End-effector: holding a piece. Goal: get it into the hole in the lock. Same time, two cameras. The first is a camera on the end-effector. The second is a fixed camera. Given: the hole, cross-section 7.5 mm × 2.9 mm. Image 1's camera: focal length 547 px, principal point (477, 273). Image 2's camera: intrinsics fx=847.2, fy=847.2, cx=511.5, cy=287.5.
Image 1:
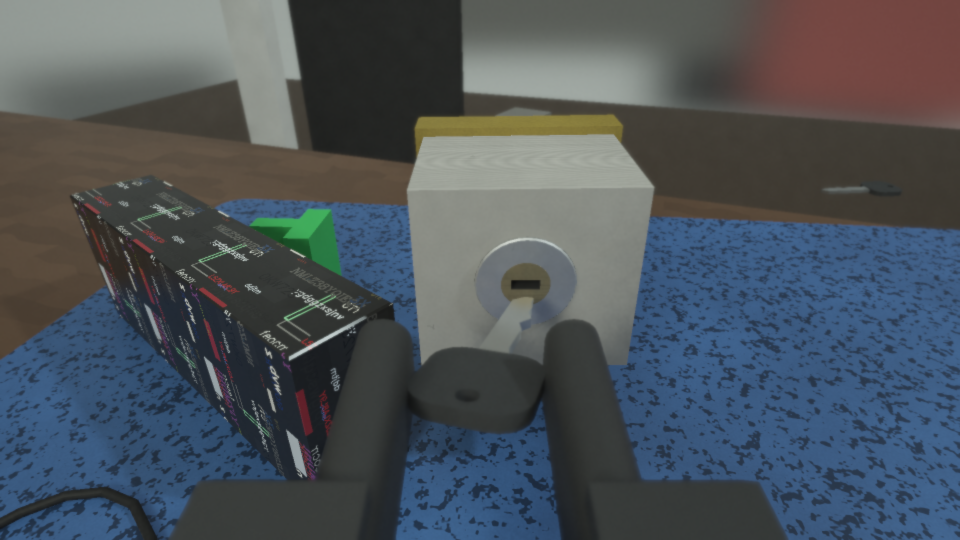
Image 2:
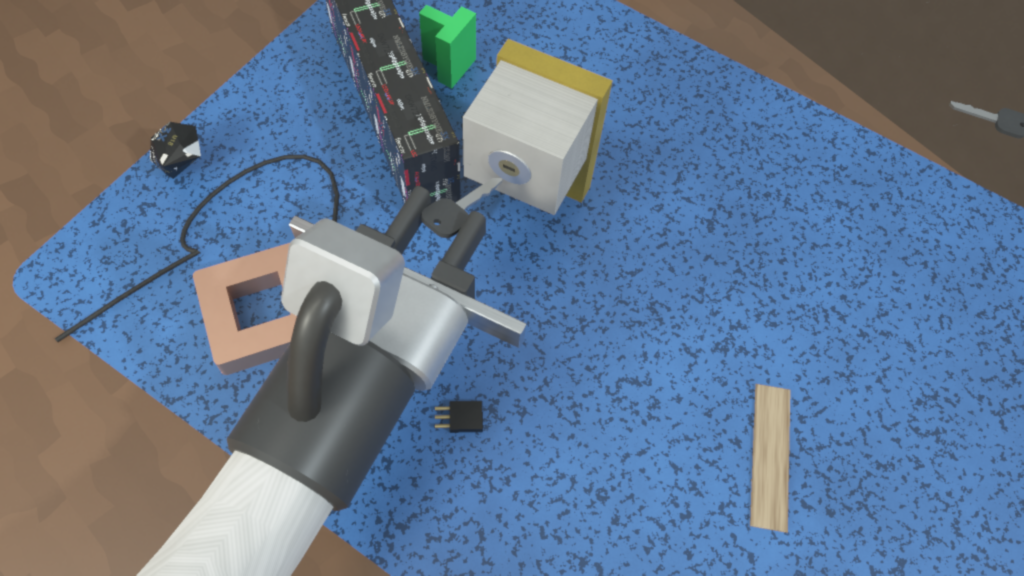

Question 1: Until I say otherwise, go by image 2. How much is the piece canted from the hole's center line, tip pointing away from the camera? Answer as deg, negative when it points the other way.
8
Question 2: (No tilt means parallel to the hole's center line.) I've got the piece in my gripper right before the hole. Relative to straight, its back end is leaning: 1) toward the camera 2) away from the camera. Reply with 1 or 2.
1
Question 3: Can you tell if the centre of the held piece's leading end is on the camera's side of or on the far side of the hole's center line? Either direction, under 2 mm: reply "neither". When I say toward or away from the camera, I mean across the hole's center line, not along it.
neither
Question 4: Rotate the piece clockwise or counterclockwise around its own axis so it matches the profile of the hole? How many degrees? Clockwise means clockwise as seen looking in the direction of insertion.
Counterclockwise, 1°
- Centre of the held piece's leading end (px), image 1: (529, 301)
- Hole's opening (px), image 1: (525, 284)
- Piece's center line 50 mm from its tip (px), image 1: (465, 407)
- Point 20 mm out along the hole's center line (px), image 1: (532, 330)
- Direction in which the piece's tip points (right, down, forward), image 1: [0.29, -0.28, 0.92]
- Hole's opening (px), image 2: (509, 168)
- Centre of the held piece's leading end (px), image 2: (500, 180)
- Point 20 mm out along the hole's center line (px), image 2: (492, 195)
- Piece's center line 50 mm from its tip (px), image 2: (435, 224)
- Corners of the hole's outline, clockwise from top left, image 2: (502, 164), (515, 169), (515, 172), (502, 167)
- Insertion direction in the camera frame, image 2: [0.44, -0.79, 0.43]
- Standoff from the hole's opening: 10 mm
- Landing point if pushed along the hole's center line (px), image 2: (509, 166)
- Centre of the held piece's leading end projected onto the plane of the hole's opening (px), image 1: (525, 280)
